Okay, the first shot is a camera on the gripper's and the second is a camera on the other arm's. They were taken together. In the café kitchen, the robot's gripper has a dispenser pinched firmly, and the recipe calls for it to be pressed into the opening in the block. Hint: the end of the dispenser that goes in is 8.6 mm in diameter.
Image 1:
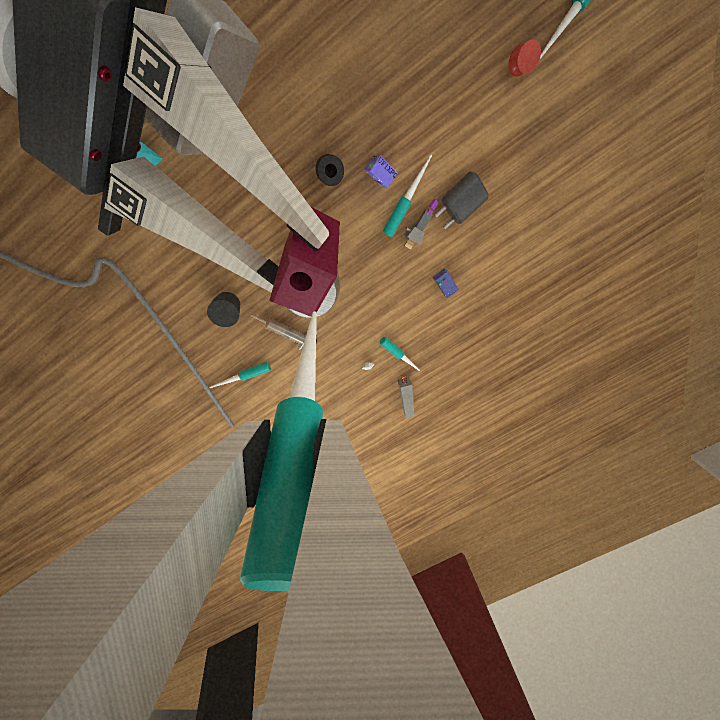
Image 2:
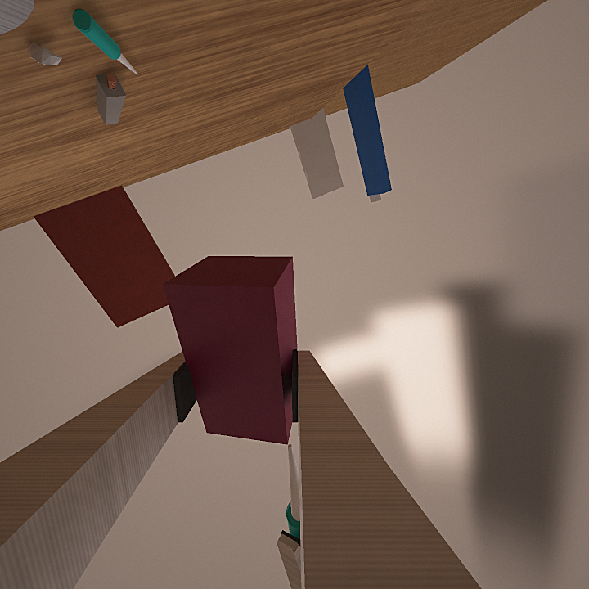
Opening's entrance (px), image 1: (300, 281)
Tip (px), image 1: (314, 313)
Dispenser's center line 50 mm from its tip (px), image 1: (299, 412)
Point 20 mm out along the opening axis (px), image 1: (296, 308)
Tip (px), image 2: (289, 446)
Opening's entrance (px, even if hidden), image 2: (268, 419)
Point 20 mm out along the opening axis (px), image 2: (273, 452)
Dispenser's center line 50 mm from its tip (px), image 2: (299, 512)
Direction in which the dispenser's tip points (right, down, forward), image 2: [-0.10, -0.92, -0.39]
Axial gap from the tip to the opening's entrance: 24.7 mm
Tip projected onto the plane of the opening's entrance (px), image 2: (286, 405)
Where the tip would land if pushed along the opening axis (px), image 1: (318, 278)
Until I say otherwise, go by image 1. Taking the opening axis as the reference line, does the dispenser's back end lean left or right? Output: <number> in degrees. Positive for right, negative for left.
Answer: -1
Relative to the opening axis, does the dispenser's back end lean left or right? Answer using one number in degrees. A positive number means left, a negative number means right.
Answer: +1
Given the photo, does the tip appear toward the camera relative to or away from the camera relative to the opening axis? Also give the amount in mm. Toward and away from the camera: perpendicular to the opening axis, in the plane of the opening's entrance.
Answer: Toward, 3.5 mm
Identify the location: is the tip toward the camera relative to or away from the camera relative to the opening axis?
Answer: Toward
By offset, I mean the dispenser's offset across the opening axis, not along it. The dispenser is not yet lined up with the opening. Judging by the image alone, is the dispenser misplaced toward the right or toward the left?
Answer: Toward the right
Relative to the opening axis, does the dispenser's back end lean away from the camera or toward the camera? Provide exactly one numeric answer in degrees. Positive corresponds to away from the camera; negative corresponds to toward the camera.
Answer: -4
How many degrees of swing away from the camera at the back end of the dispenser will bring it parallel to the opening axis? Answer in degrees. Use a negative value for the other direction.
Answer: +4
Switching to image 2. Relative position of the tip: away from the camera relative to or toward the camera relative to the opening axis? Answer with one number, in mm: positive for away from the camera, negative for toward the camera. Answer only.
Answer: +4.7
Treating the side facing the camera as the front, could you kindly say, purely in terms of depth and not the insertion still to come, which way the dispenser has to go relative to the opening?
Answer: Toward the front
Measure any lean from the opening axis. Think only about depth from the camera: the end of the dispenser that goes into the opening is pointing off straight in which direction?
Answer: Away from the camera
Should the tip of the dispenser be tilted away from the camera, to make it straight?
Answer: No
